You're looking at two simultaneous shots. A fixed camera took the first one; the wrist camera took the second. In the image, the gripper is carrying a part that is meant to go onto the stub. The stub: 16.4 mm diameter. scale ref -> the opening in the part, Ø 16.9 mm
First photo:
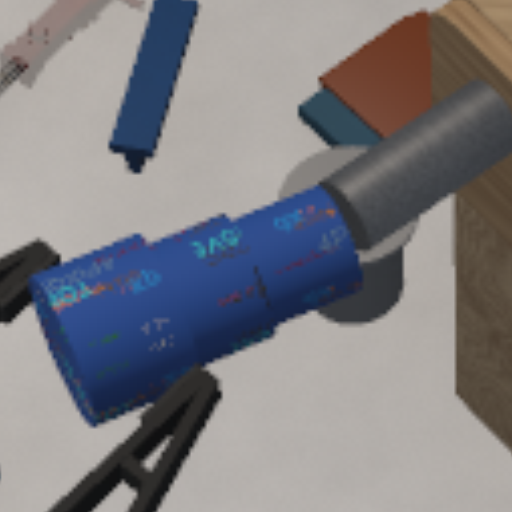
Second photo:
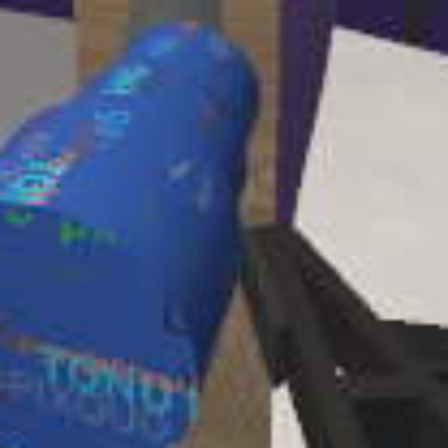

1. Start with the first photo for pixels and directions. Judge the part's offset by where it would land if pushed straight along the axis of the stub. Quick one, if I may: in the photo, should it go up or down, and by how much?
Up, 2.9 mm
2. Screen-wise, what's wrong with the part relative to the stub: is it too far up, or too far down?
It's too far down on the screen.
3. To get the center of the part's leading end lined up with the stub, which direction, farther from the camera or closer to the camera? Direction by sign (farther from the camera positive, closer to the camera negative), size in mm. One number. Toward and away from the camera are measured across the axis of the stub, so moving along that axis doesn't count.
+0.4
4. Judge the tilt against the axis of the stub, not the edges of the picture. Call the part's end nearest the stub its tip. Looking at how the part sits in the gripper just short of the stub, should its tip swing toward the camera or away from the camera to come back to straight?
Its tip should swing 5.7° away from the camera.
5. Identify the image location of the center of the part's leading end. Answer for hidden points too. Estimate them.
(338, 238)
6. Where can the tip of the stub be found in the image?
(343, 216)
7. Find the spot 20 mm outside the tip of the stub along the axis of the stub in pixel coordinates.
(261, 271)
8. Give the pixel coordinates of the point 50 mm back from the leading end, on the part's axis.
(100, 336)
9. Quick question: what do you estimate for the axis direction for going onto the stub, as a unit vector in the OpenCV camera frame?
[0.76, -0.54, 0.35]
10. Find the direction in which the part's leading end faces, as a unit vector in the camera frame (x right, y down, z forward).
[0.89, -0.38, 0.26]
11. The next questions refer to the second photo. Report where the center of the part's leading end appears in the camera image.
(188, 89)
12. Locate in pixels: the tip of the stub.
(170, 72)
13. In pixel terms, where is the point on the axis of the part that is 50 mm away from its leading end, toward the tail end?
(70, 294)
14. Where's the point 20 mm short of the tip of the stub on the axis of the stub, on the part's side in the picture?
(164, 137)
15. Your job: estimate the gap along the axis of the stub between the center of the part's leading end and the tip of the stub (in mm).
3.4 mm
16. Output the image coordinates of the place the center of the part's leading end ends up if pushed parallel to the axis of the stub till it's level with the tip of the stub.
(188, 79)
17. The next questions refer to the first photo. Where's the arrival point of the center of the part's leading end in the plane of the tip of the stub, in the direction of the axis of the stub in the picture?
(352, 228)
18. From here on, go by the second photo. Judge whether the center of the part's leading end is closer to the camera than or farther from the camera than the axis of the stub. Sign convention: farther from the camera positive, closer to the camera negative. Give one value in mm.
+0.9
